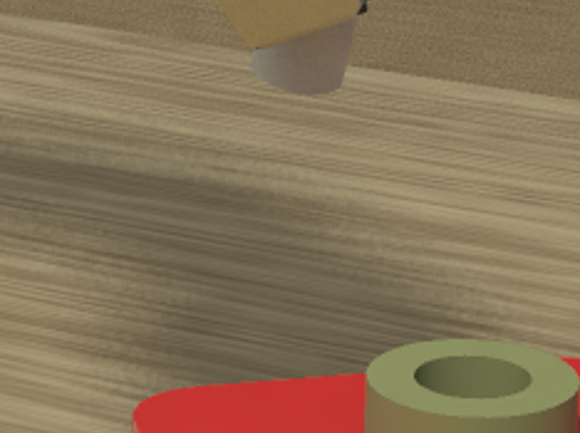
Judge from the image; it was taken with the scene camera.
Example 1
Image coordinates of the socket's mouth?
[472, 376]
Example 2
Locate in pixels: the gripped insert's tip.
[297, 71]
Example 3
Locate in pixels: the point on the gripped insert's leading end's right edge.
[342, 81]
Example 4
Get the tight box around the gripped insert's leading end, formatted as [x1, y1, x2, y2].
[251, 49, 342, 95]
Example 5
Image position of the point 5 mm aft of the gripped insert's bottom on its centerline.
[304, 40]
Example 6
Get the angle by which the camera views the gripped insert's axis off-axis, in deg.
63.5 degrees
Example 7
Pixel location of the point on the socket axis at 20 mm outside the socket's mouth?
[478, 245]
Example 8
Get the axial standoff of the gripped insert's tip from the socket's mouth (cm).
4.3 cm
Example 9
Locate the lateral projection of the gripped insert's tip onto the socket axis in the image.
[485, 89]
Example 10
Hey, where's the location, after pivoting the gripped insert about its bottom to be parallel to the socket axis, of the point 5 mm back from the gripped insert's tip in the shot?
[297, 37]
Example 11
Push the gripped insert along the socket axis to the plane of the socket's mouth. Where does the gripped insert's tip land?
[291, 356]
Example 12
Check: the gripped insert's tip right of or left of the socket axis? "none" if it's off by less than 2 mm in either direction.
left
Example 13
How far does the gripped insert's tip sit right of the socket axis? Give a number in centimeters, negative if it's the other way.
-2.6
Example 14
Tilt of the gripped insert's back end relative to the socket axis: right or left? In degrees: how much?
right, 10.6 degrees
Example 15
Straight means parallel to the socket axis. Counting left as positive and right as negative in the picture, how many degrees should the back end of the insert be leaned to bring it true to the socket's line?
10.6°
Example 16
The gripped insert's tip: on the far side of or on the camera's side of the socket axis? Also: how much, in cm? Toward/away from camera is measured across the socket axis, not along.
far side, 0.6 cm
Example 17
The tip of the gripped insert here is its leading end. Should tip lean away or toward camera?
toward
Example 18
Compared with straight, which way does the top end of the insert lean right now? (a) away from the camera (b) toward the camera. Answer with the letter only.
b
